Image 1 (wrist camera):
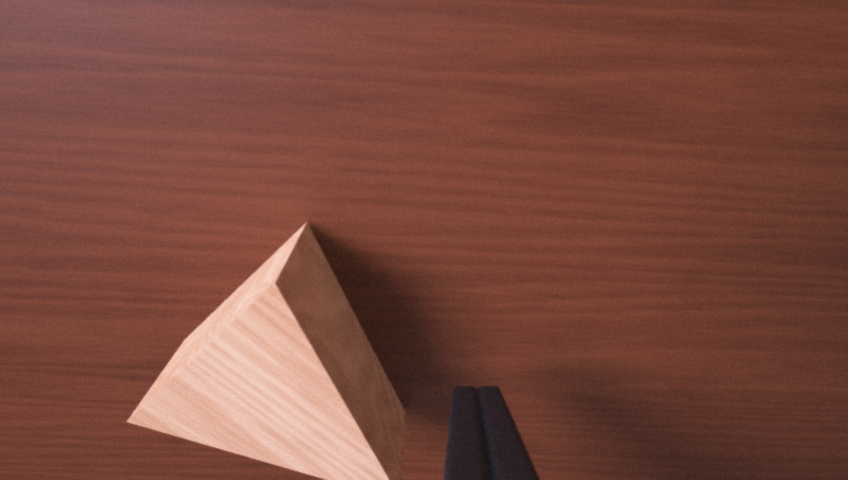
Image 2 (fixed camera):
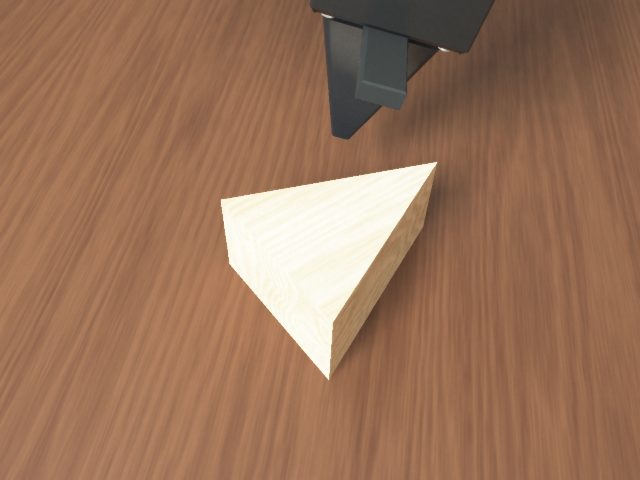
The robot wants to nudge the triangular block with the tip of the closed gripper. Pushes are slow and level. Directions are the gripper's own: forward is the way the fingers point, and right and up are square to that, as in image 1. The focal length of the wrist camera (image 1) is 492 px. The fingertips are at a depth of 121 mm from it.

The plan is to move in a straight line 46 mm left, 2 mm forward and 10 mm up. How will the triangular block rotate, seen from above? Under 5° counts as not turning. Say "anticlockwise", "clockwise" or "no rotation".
anticlockwise
